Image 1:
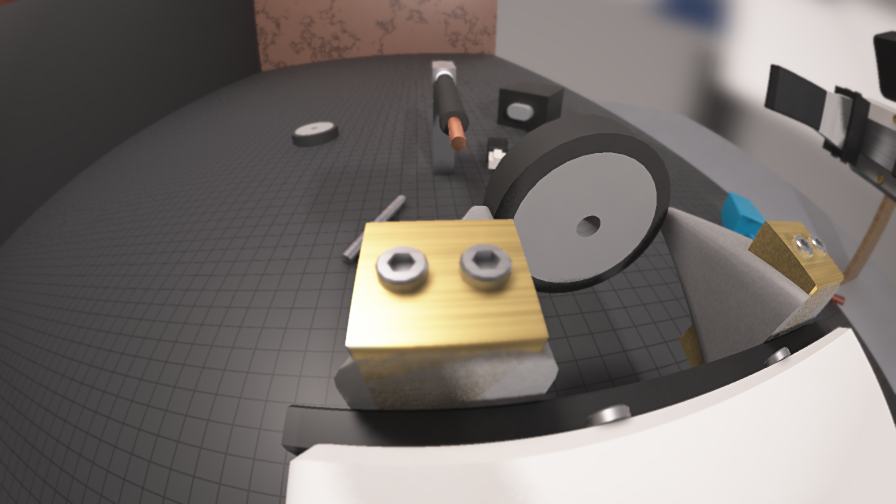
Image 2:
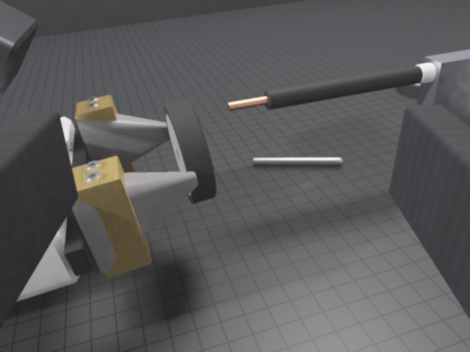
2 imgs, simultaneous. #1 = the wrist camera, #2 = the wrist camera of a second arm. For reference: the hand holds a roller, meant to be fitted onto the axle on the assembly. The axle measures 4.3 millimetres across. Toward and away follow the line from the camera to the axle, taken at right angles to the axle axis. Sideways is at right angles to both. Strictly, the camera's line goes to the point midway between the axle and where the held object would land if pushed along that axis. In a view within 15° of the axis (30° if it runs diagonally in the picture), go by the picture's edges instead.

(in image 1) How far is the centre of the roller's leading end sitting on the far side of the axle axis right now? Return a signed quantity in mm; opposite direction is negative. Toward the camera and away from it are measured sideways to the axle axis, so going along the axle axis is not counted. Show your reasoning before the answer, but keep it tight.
Image 1: leading end at (571, 199), axle at (458, 143)
Image 2: leading end at (200, 148), axle at (228, 107)
Let g be the gap along the axis, d the offset away from image 1's camera, and s the offset to the right in image 1
s ≈ 19.9 mm
In image 1 it looks 18.2 mm out along the axis: 0.35 g + 0.89 d - 0.29 s = 18.2
In image 2 it looks 15.2 mm out along the axis: 0.98 g - 0.03 d - 0.2 s = 15.2
Solving: g = 20.2 mm, d = 19.0 mm
Final answer: 19.0
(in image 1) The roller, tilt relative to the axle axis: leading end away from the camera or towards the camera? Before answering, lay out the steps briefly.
Leading end at (571, 199)
10 mm back along its center line: (587, 225)
If it were straight, that would be at (586, 222)
The difference has a component of 3.0 px away from the camera
At about 3.39 px/mm, that's 3.0 / 3.39 = 0.9 mm
Its rear end leans asin(0.9 / 10) = 5° that way, so its leading end points towards the camera
Final answer: Towards
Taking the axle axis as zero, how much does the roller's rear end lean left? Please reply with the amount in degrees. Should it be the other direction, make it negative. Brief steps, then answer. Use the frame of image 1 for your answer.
Leading end at (571, 199)
10 mm back along its center line: (587, 225)
If it were straight, that would be at (586, 222)
The difference has a component of 0.1 px right
At about 4.32 px/mm, that's 0.1 / 4.32 = 0.0 mm
Its rear end leans asin(0.0 / 10) = 0° that way
Final answer: 0
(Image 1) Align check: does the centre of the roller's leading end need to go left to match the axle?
Yes
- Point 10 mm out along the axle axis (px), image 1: (461, 157)
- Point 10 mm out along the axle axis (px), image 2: (209, 110)
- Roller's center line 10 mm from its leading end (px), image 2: (179, 154)
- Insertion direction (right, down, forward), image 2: [0.96, -0.20, 0.19]
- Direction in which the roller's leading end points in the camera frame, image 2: [0.94, -0.28, 0.19]
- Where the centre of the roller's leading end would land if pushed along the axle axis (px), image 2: (244, 140)
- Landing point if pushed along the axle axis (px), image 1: (548, 166)
